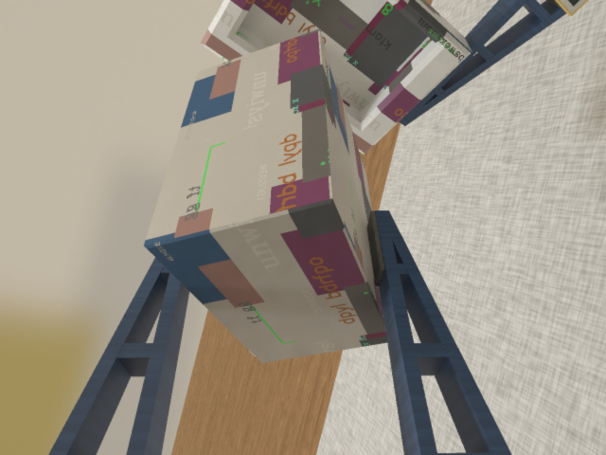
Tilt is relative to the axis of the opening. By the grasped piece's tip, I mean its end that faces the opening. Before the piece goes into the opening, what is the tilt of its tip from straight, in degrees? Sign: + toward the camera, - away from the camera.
+3°
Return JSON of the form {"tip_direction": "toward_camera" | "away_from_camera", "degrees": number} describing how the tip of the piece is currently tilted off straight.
{"tip_direction": "toward_camera", "degrees": 3}
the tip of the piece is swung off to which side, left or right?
left
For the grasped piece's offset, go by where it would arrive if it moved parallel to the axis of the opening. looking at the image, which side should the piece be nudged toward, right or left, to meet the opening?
right
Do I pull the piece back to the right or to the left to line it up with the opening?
right
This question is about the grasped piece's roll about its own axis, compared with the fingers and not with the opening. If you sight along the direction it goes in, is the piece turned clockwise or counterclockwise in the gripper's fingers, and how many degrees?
Counterclockwise, 21 degrees
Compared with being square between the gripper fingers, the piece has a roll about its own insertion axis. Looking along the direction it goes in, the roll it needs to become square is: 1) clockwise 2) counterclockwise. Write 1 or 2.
1
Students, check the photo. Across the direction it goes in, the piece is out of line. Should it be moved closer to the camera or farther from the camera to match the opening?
Closer
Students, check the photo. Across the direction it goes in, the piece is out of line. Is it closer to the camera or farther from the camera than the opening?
Farther
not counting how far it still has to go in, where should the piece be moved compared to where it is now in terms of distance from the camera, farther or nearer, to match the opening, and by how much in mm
nearer, 20.4 mm
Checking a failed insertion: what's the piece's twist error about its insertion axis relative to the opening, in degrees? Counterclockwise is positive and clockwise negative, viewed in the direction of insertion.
-35°
